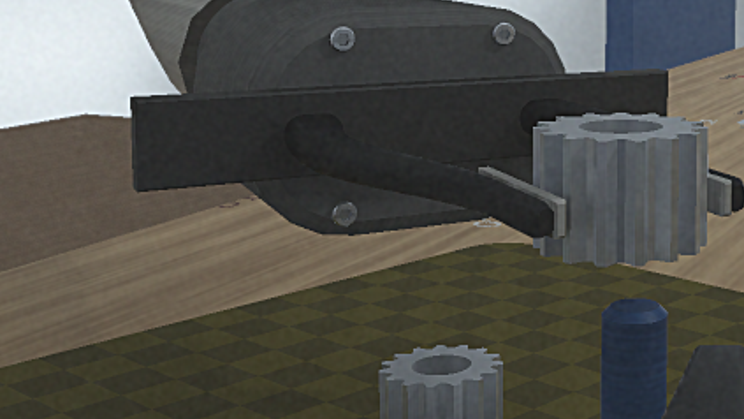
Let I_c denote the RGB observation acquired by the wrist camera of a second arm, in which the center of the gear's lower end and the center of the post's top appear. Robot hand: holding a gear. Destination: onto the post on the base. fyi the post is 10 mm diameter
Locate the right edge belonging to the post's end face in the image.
(659, 305)
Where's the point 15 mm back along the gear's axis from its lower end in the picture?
(620, 146)
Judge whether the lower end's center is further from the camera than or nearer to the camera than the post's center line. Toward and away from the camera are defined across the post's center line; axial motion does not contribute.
Further
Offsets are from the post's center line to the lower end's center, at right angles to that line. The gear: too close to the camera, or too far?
Too far
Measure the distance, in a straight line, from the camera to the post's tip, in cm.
19.1 cm
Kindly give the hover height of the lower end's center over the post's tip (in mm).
8.8 mm
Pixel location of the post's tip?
(634, 305)
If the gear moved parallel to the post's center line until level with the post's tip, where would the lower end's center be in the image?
(619, 299)
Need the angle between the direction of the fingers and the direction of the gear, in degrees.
90 deg
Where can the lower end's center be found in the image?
(620, 243)
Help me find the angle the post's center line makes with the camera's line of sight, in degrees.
73 deg
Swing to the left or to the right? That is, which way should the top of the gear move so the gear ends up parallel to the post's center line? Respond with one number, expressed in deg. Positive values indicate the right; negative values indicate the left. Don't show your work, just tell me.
0
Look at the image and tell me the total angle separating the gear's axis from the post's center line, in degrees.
0 deg
